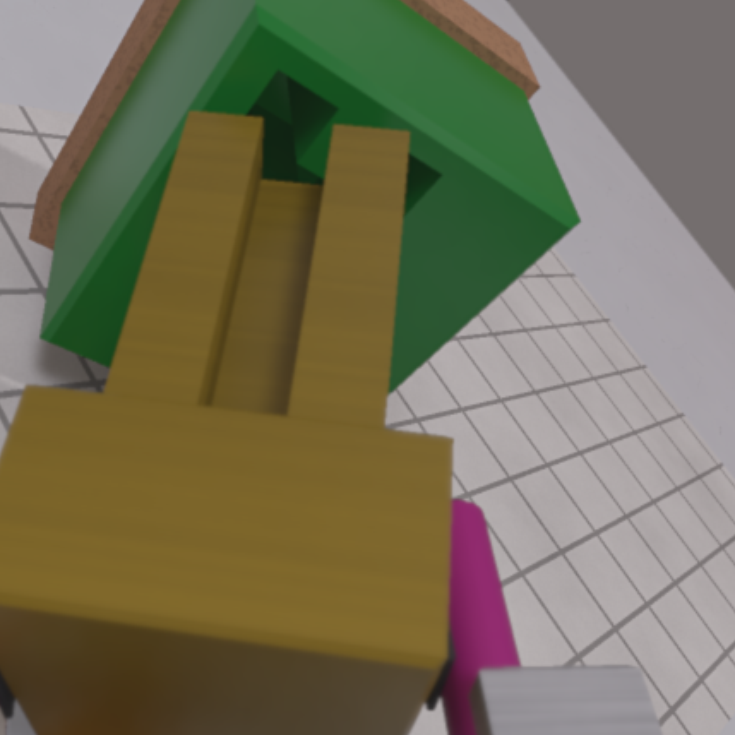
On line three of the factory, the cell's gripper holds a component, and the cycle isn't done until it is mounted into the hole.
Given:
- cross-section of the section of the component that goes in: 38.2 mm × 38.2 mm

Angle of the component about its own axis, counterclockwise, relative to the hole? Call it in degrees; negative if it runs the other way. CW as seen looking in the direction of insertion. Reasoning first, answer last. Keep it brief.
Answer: Across its leading end, its midline runs from (193, 199) to (393, 220)
Matched to the hole, that would run from (207, 155) to (370, 259)
So it's rolled about 33° counterclockwise
Answer: 33

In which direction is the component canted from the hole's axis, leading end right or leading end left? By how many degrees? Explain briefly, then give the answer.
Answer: Leading end at (292, 209)
50 mm back along its center line: (254, 417)
If it were straight, that would be at (313, 400)
The difference has a component of 61.2 px left
At about 6.38 px/mm, that's 61.2 / 6.38 = 9.6 mm
Its tail end leans asin(9.6 / 50) = 11° that way, so its leading end points right
Answer: 11 degrees right

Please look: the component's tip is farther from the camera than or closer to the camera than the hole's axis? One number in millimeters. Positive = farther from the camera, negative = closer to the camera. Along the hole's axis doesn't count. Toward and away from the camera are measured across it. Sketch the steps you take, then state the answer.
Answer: Leading end at (292, 209), hole at (301, 202)
Gap along the axis ≈ 6.4 mm
Pushed straight in, it lands at (290, 190)
Its miss has a component of 13.6 px closer to the camera
Scale that way ≈ 4.42 px/mm
Offset = 13.6 / 4.42 = 3.1 mm
Answer: -3.1

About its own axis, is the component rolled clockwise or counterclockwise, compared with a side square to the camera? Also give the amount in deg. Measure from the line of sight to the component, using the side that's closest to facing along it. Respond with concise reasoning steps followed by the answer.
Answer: Across its leading end, its midline runs from (193, 199) to (393, 220)
Square to the camera, that would run from (193, 191) to (392, 227)
So it's rolled about 5° counterclockwise
Answer: 5 degrees counterclockwise

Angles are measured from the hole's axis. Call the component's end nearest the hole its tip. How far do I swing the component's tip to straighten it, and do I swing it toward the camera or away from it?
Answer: 4°, away from the camera

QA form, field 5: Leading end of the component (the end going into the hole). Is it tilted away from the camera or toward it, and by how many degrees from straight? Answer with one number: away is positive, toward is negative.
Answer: -4°

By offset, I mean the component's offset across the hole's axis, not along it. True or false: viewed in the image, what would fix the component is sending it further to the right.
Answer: True
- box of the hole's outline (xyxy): [166, 81, 443, 299]
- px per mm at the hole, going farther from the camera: 4.4
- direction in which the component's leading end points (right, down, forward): [0.16, -0.82, 0.55]
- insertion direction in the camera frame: [-0.02, -0.77, 0.63]
